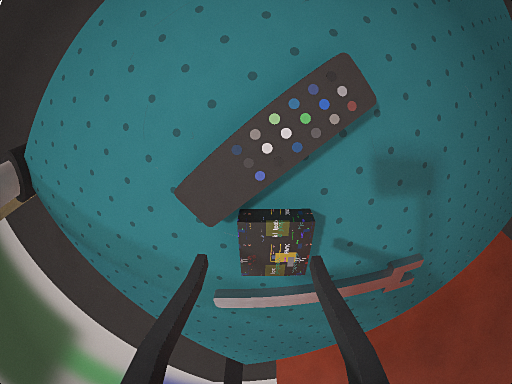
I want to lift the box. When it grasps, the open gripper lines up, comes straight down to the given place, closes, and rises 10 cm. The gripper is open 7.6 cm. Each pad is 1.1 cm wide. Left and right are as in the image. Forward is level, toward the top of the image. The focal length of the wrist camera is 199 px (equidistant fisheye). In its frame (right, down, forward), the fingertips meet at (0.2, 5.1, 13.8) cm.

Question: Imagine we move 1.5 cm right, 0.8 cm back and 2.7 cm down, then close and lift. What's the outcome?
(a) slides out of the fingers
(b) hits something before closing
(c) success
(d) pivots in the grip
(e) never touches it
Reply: c

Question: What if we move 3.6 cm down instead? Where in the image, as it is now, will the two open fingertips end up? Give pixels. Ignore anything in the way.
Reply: (216, 231) and (302, 232)
